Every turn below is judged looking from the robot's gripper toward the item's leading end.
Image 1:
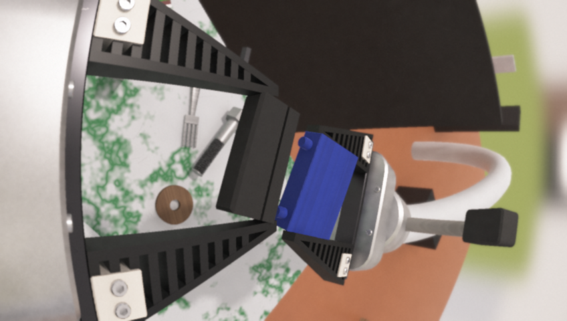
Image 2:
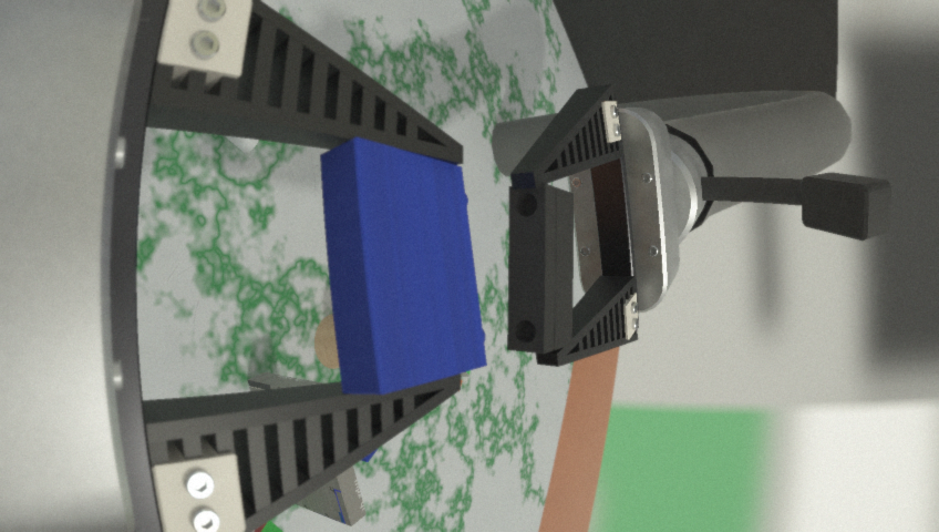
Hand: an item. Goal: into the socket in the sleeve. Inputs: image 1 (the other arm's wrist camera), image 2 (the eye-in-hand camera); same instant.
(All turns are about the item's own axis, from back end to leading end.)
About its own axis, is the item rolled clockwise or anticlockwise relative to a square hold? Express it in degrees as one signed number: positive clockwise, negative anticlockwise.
-9
